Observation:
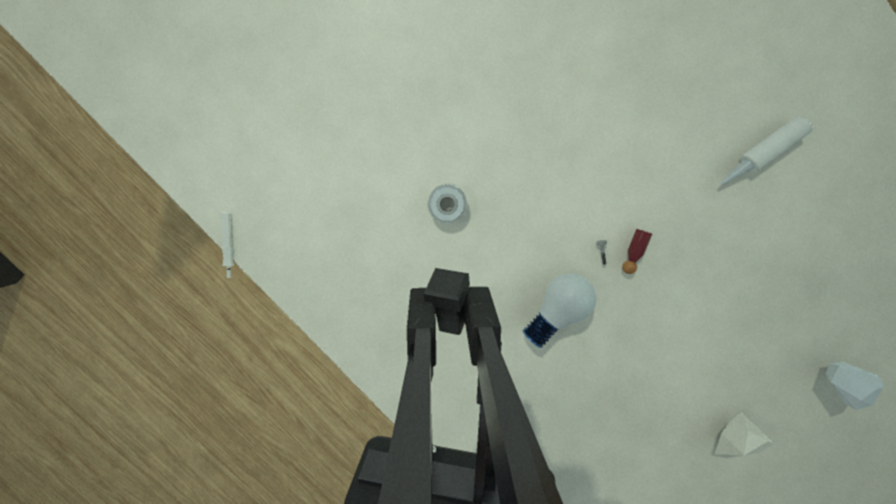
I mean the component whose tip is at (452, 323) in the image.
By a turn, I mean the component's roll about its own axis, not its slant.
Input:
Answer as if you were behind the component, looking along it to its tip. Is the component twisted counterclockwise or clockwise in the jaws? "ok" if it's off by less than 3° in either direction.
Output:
clockwise
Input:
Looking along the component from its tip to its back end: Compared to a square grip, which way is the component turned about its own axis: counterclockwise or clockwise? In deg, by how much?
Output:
counterclockwise, 19.9°
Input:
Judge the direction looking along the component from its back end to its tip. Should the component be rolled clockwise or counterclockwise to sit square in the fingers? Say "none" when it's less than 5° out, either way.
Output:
counterclockwise
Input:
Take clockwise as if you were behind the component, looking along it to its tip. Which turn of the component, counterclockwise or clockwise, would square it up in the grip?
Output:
counterclockwise
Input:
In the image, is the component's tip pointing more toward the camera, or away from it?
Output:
away
